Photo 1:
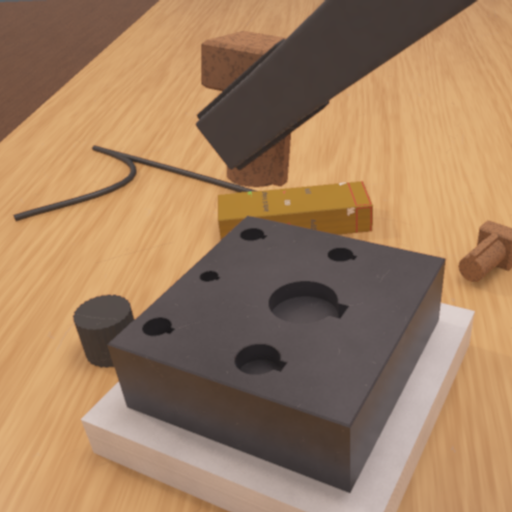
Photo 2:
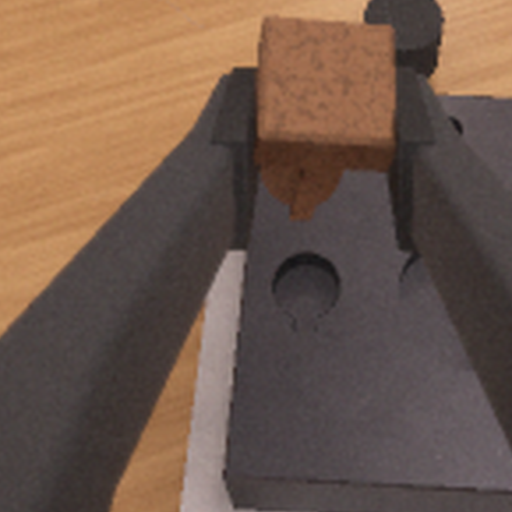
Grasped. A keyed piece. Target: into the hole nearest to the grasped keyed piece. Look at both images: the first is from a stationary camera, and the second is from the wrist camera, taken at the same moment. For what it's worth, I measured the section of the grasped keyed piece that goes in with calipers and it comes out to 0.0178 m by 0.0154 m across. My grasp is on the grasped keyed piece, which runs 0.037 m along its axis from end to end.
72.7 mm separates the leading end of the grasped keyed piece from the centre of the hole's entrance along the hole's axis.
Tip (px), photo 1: (252, 177)
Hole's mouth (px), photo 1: (257, 358)
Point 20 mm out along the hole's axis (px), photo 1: (252, 315)
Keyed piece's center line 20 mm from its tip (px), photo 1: (256, 107)
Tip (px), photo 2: (300, 168)
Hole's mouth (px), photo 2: (306, 284)
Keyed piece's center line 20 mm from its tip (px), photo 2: (314, 122)
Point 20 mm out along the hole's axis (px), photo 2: (305, 252)
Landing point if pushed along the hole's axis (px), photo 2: (305, 308)
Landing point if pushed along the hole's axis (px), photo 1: (271, 362)

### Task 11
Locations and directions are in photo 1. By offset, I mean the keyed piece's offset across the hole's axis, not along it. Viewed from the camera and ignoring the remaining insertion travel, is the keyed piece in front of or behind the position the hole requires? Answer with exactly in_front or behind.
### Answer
in_front

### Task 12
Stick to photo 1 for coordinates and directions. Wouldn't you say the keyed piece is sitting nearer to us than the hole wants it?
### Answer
Yes

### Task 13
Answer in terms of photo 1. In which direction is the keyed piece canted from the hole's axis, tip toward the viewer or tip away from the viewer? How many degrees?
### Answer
4.6° toward

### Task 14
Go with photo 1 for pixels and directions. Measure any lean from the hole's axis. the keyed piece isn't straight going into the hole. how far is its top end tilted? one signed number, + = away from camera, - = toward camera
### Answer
+4.6°

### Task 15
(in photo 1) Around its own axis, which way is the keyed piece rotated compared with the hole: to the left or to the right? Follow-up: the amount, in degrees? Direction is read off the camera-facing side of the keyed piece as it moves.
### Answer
2.6° right

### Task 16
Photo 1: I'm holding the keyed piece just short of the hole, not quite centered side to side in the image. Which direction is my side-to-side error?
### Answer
Rightward.

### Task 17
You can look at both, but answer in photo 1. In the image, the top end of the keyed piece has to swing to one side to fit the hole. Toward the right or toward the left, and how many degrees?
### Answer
Toward the left, 8.2°
